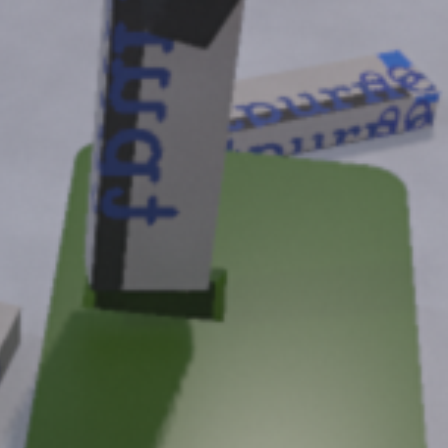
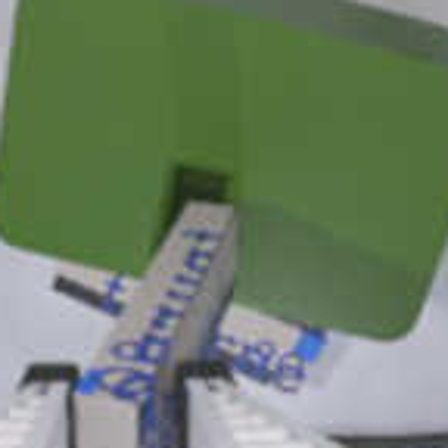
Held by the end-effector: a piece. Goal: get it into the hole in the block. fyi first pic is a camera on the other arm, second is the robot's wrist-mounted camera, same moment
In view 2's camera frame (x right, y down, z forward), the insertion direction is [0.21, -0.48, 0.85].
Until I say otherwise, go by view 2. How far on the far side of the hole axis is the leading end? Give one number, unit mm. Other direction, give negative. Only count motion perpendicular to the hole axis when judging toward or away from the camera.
1.9
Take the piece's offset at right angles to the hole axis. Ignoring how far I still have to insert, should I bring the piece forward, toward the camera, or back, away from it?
I should bring it forward.
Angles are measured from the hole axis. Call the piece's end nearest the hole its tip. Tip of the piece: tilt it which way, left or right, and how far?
5.4° to the left
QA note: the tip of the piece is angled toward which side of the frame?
Right
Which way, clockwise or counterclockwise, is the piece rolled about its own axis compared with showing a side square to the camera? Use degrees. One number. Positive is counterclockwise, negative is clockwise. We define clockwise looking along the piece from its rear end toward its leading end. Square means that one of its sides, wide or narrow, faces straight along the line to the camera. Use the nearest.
21.9
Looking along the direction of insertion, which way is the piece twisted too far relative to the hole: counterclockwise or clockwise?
counterclockwise
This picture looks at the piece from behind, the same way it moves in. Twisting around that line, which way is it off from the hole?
Counterclockwise.
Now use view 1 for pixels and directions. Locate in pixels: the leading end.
(145, 276)
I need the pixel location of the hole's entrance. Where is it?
(155, 288)
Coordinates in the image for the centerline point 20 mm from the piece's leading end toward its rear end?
(154, 184)
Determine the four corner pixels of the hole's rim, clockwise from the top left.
(98, 262), (216, 274), (214, 314), (92, 302)
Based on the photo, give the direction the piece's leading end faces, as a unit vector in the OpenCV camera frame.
[-0.05, 0.77, 0.63]
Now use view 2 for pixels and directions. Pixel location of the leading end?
(212, 247)
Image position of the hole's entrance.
(192, 218)
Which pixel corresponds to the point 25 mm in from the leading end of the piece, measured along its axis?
(187, 297)
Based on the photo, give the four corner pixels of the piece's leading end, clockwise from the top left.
(192, 203), (235, 208), (231, 290), (190, 284)
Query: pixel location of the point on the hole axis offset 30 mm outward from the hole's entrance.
(173, 277)
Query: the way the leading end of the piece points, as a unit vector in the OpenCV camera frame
[0.30, -0.46, 0.84]
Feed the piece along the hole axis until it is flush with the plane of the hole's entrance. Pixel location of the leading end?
(216, 233)
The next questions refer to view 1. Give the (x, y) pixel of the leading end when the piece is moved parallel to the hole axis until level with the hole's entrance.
(142, 307)
